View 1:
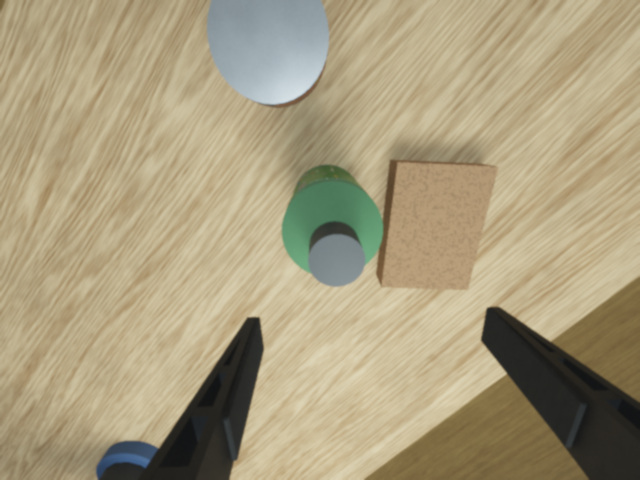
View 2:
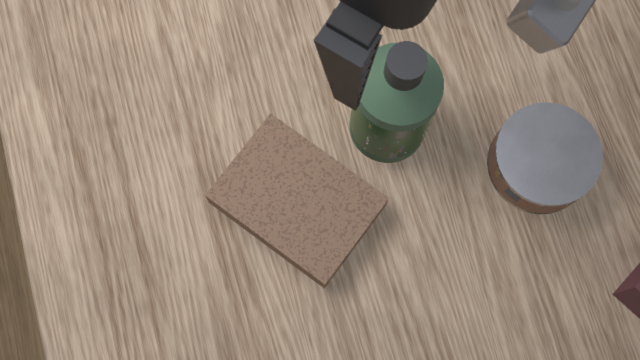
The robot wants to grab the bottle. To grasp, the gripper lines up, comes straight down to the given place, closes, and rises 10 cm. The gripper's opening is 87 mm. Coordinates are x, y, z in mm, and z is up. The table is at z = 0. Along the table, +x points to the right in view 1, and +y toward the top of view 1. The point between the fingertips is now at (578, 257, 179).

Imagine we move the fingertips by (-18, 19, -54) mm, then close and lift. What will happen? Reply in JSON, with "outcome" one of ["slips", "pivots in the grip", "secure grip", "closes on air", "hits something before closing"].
{"outcome": "secure grip"}
